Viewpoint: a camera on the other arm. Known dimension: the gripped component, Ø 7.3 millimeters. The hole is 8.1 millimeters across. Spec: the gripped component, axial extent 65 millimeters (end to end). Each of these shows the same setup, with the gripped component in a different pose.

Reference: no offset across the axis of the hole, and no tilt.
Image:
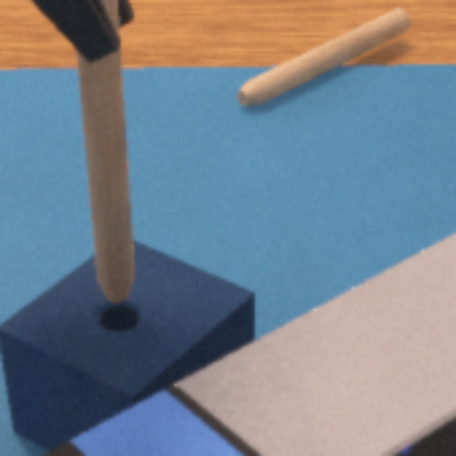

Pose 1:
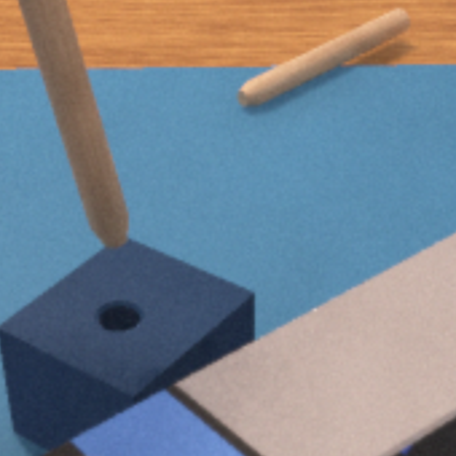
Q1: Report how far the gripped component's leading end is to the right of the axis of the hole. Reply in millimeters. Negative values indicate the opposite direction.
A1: 0.4

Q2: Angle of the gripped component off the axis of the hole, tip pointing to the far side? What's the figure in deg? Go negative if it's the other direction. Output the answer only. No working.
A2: -4
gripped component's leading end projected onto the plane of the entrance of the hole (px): (122, 335)
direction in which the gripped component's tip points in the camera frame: [0.23, 0.73, 0.64]

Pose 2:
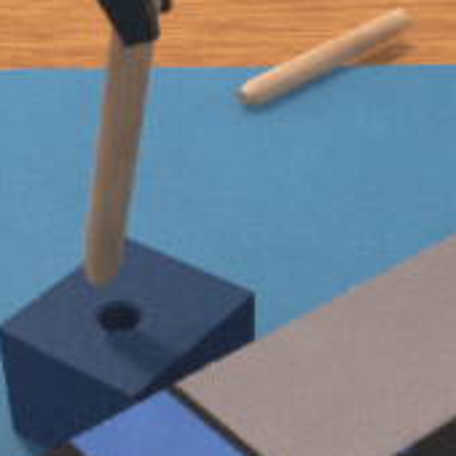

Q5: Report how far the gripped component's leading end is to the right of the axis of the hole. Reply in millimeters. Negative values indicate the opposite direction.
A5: -3.2

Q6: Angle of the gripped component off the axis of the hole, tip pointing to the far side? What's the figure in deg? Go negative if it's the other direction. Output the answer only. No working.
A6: 3
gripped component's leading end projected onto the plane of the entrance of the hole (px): (102, 316)
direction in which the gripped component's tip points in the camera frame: [-0.14, 0.68, 0.72]

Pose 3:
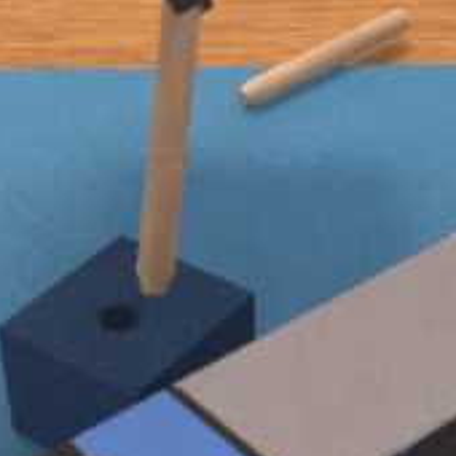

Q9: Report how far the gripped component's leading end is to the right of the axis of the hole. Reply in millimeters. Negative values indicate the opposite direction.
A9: 6.9

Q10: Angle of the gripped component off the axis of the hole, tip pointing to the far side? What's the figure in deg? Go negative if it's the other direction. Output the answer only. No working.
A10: -29
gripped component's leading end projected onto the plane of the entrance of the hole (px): (154, 305)
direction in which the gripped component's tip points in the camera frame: [-0.10, 0.96, 0.27]

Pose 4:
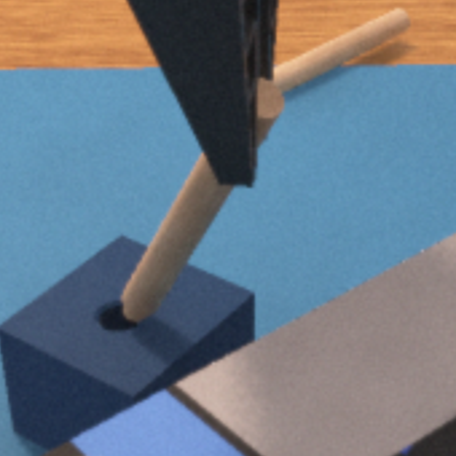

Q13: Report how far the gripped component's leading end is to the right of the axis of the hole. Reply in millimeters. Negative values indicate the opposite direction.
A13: 2.9

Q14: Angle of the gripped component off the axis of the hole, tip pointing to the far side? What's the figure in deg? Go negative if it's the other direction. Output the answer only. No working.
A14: 23
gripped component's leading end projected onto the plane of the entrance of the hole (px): (134, 317)
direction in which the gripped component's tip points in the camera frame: [-0.31, 0.39, 0.87]

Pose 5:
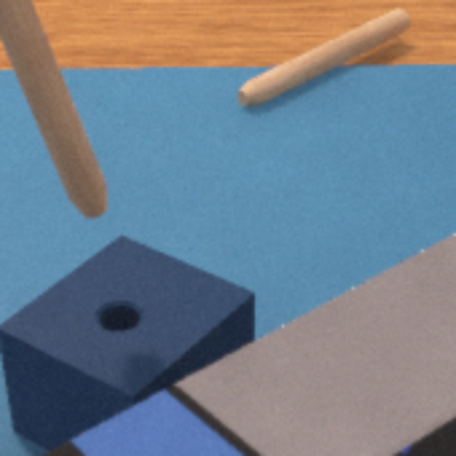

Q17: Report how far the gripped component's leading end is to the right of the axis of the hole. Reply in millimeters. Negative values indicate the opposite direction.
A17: -2.7

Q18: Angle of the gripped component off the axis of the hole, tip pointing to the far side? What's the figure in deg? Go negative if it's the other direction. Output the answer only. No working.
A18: -12
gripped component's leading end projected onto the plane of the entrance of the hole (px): (105, 319)
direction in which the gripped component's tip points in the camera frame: [0.34, 0.78, 0.53]

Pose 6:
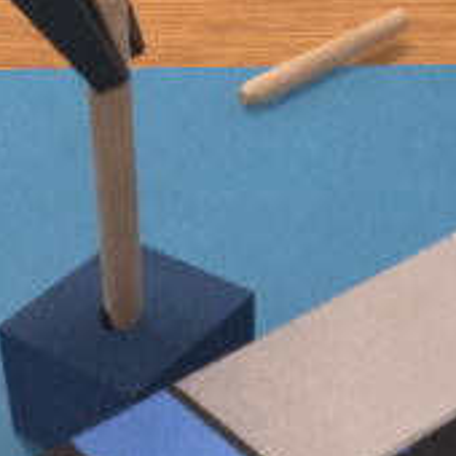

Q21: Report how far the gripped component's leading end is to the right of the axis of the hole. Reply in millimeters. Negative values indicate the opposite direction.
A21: 1.1

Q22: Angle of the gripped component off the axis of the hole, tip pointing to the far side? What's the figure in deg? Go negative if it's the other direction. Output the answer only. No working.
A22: 0
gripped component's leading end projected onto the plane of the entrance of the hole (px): (125, 325)
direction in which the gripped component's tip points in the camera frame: [0.03, 0.72, 0.69]

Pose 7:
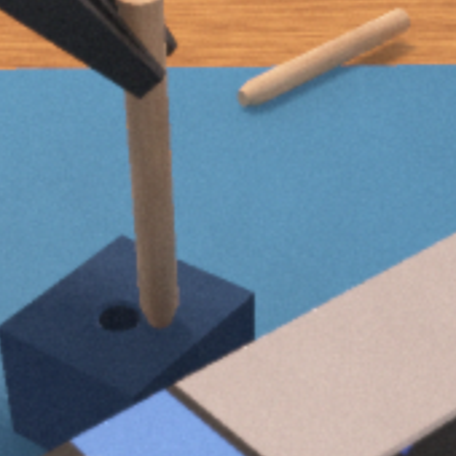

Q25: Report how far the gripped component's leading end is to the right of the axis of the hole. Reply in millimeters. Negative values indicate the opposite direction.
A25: 7.9

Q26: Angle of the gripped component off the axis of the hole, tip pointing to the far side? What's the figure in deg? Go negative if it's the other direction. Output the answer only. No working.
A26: 0
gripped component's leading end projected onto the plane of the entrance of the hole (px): (160, 321)
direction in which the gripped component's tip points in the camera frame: [0.05, 0.71, 0.70]
